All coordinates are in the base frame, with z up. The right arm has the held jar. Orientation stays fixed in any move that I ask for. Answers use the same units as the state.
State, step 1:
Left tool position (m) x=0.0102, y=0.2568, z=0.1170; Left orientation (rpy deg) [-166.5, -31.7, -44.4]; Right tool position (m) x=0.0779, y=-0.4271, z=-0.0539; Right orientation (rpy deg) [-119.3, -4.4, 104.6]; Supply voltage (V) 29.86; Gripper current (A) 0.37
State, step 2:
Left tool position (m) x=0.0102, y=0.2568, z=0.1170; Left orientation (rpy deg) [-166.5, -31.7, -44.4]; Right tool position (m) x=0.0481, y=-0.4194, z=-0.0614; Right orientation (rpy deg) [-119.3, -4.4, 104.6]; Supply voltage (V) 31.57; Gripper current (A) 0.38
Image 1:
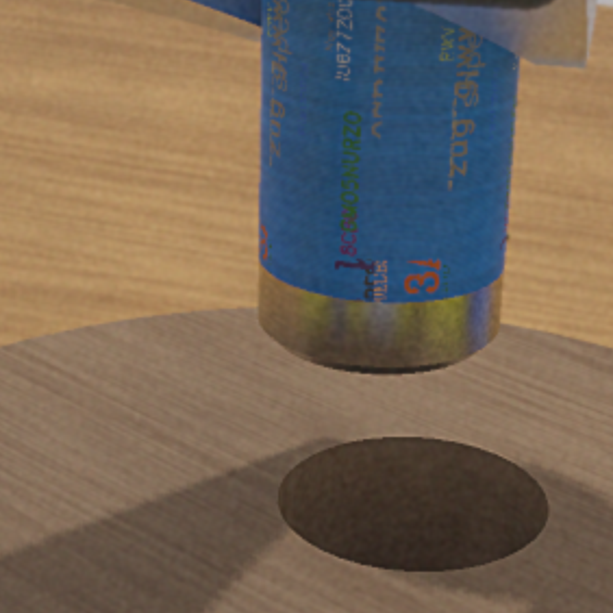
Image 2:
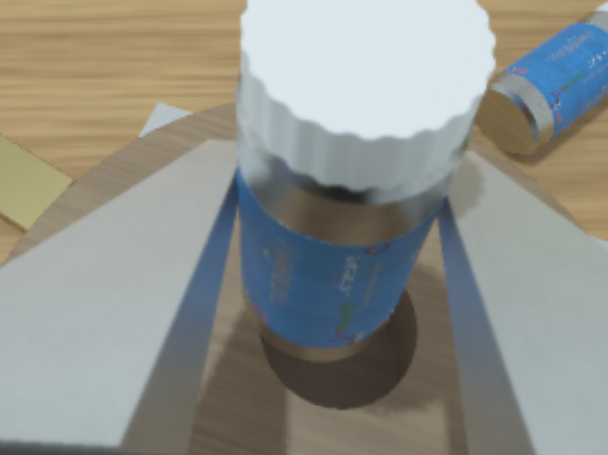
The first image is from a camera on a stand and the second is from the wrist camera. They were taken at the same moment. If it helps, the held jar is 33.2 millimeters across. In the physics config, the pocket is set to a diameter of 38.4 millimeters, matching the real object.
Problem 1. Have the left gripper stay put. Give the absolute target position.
x=0.0102, y=0.2568, z=0.1170
